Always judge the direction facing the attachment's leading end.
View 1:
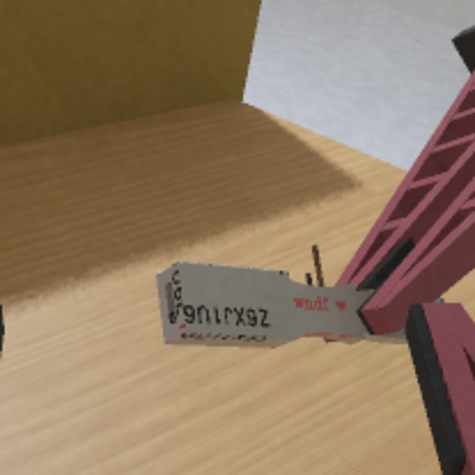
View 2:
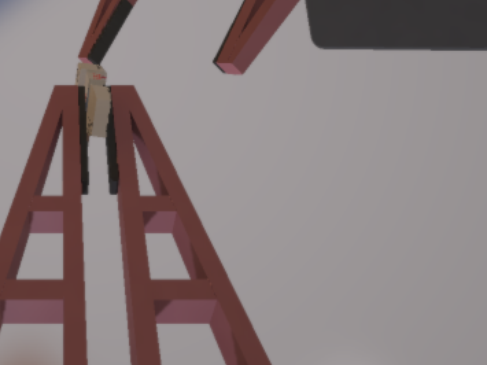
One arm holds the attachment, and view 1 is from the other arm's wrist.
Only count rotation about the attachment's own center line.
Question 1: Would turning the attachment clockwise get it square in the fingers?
yes

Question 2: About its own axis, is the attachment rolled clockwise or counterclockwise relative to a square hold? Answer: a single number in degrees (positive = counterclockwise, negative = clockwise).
8

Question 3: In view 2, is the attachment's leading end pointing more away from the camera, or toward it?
away
